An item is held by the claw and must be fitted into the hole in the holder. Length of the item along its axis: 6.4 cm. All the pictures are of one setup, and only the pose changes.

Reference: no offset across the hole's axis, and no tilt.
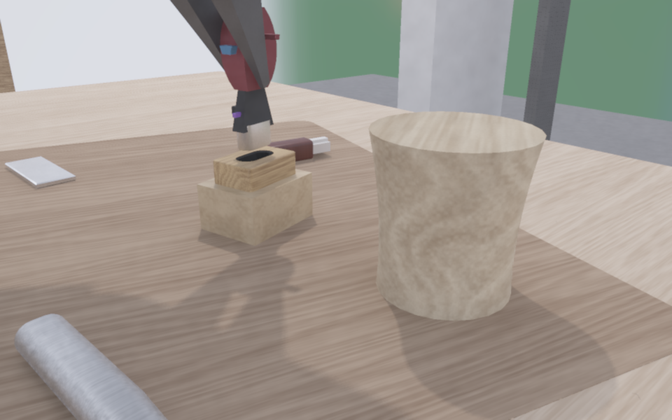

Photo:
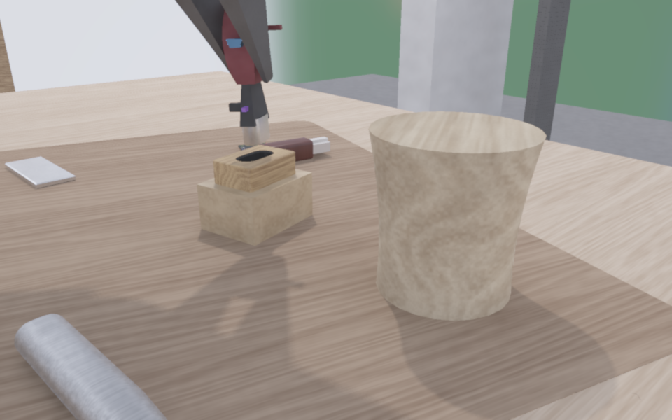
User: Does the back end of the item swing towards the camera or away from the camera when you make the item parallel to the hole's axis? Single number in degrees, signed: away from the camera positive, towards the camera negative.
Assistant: -2.2
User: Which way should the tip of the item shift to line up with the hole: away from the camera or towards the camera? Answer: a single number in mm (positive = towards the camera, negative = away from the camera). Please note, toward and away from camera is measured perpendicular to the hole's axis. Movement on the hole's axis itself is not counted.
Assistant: -1
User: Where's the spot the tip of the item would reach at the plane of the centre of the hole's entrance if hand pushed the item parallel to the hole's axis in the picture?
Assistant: (258, 156)
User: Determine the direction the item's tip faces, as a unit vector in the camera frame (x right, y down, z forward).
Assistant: [0.05, 0.94, 0.34]

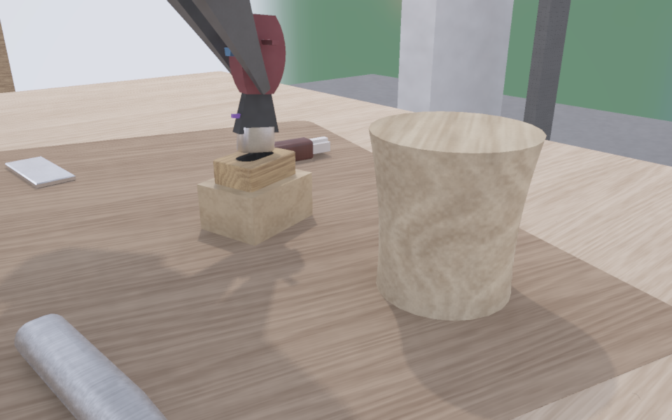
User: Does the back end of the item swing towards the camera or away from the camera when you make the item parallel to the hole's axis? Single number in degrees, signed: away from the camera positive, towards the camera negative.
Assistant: -4.7
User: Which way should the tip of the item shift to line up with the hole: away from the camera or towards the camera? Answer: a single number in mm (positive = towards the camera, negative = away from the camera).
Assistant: 3
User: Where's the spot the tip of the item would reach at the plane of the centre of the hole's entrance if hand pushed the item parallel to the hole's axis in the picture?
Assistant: (255, 154)
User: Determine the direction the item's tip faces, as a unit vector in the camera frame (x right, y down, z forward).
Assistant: [-0.06, 0.96, 0.29]

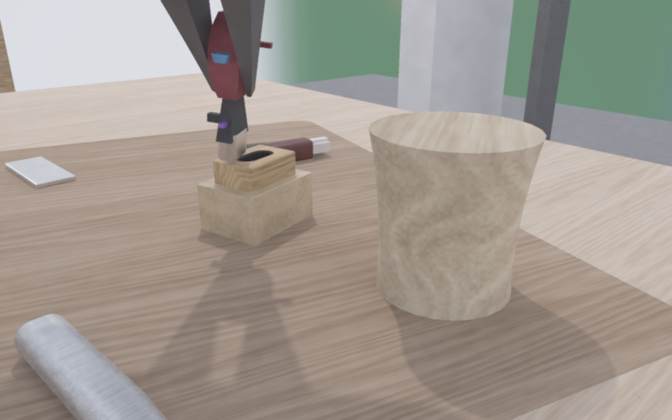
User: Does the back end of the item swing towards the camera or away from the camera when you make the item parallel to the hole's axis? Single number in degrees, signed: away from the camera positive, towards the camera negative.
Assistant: 4.1
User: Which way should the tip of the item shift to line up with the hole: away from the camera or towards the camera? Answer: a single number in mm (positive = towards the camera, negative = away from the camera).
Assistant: -11
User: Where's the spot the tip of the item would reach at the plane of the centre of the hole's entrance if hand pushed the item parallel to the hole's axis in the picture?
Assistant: (233, 163)
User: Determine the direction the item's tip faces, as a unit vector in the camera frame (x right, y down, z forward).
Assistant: [-0.09, 0.90, 0.42]

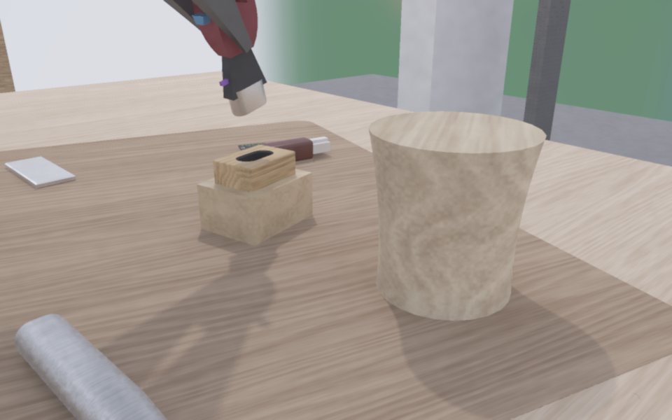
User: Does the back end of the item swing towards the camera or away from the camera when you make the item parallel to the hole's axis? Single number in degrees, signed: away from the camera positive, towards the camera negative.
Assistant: 12.0
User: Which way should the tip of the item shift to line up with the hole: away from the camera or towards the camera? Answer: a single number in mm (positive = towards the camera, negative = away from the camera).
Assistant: 3
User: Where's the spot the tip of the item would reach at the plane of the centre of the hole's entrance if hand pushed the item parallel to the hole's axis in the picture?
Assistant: (252, 154)
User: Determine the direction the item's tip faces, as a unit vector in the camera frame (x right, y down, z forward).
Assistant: [0.14, 0.81, 0.57]

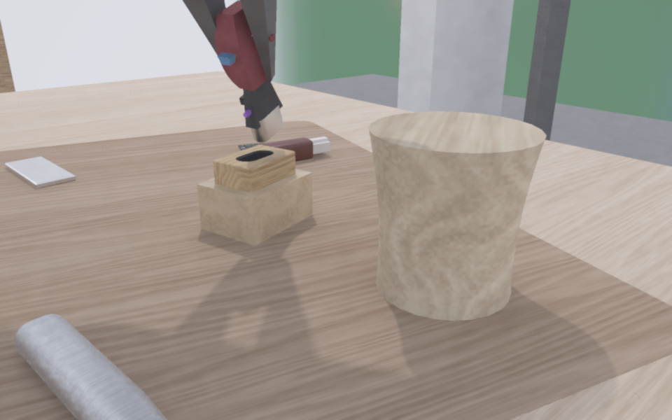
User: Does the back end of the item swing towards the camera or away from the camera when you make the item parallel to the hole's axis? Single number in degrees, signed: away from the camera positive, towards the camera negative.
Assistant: 18.6
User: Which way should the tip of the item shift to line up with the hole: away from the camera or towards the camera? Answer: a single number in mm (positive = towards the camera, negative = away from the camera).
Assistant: 9
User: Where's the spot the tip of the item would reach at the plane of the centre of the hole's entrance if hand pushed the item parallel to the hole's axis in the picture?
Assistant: (269, 150)
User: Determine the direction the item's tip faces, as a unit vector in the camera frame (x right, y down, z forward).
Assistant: [0.14, 0.74, 0.66]

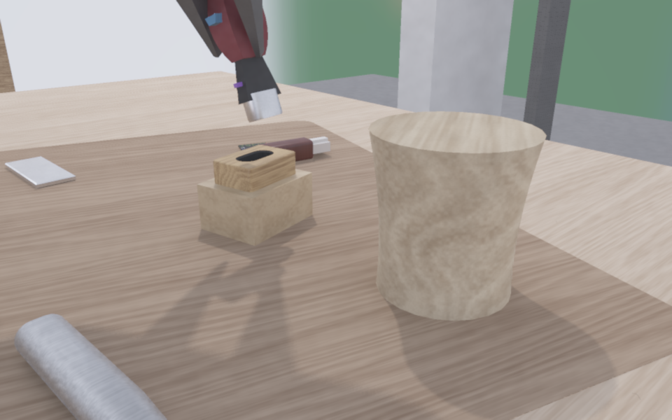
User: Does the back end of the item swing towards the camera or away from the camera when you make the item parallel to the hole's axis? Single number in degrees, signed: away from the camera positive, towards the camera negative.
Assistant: -12.8
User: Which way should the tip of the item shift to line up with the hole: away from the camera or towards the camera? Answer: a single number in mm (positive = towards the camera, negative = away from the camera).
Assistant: -5
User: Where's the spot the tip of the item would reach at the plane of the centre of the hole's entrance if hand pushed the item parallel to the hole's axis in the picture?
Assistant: (268, 158)
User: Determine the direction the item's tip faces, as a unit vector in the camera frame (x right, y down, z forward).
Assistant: [0.27, 0.95, 0.19]
